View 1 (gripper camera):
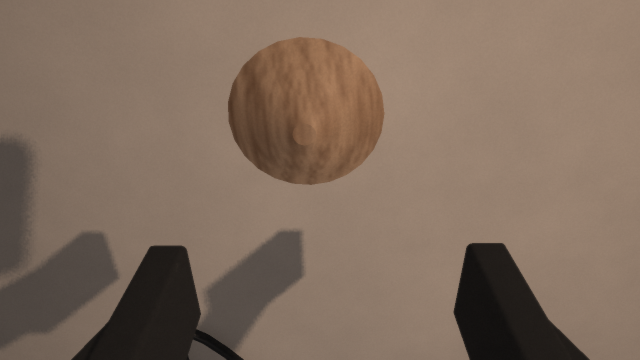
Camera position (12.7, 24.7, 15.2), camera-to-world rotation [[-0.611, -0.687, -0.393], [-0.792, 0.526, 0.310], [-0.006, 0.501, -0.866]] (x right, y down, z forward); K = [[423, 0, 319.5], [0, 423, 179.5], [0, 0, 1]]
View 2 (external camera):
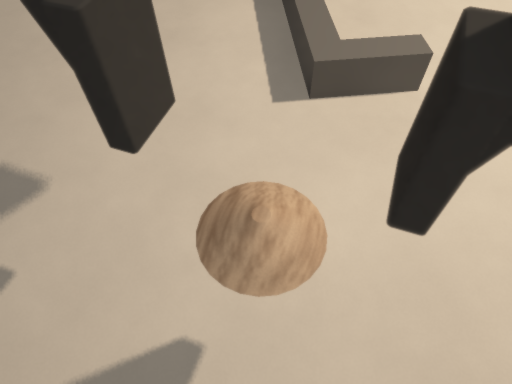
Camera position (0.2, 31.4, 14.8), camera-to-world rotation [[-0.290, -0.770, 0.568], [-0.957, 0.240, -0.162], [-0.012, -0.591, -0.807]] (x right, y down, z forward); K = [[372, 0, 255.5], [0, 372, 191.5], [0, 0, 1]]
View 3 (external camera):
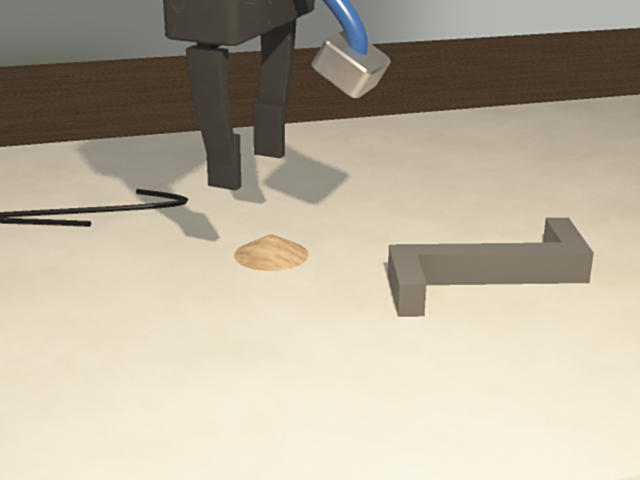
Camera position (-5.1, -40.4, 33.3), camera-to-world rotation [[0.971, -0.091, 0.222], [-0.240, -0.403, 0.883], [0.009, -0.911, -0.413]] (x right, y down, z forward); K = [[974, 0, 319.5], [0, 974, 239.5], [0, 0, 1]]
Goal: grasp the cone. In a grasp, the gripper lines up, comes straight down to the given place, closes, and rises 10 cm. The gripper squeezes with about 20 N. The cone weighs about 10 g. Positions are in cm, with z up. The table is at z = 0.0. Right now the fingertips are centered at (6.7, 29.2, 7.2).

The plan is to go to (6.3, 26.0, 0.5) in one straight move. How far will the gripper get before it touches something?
About 6.4 cm
